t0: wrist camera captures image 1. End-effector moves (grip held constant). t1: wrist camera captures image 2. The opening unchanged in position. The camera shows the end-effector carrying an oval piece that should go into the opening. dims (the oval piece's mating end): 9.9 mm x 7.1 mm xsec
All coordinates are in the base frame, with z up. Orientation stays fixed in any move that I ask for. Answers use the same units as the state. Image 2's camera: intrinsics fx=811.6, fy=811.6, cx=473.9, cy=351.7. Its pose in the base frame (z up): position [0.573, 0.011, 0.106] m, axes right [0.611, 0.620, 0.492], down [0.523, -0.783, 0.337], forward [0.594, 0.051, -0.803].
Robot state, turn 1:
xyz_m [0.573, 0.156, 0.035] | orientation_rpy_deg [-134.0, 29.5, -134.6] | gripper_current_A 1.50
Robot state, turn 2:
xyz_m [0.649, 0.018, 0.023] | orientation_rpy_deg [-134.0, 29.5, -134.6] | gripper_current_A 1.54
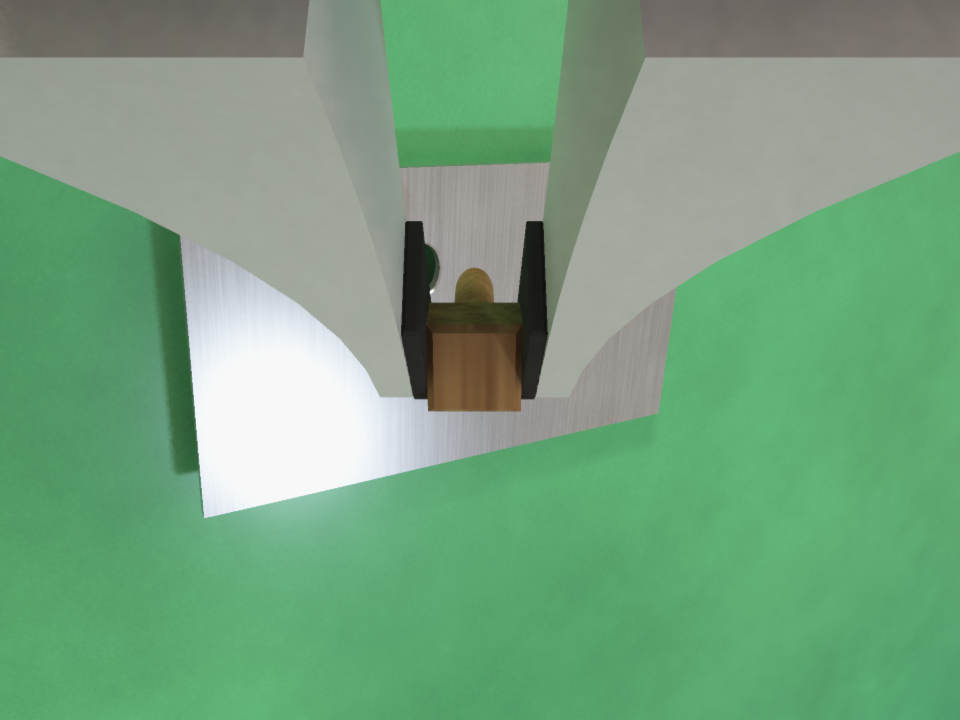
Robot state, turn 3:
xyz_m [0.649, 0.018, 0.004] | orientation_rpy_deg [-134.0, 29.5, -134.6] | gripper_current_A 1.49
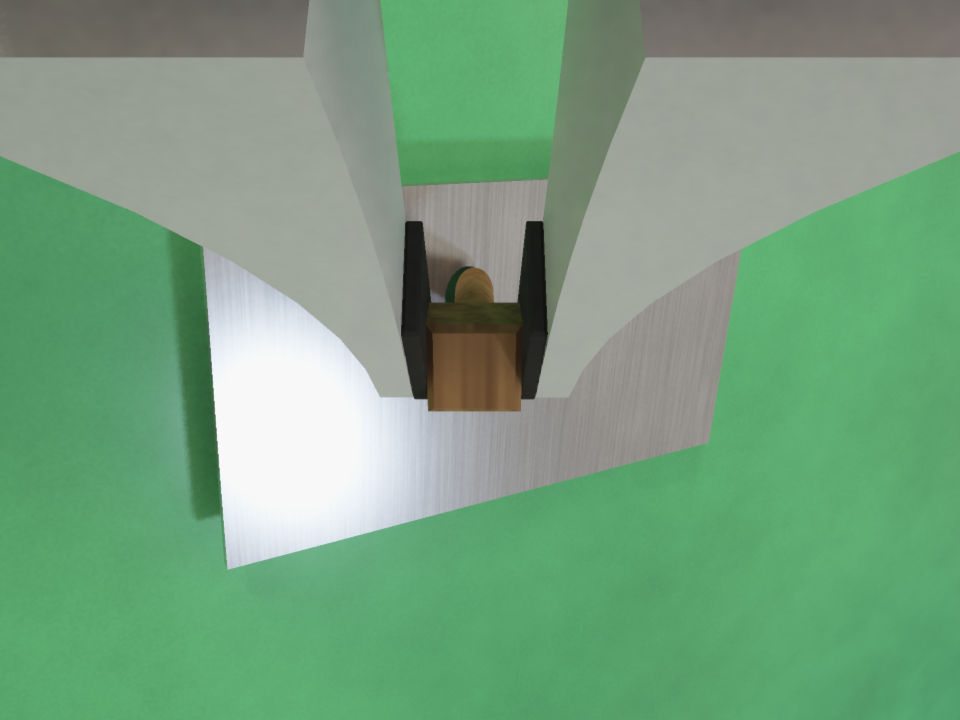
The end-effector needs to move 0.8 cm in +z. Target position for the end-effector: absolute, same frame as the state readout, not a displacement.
[0.649, 0.018, 0.012]
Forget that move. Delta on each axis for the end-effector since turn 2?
[0.000, 0.000, -0.019]
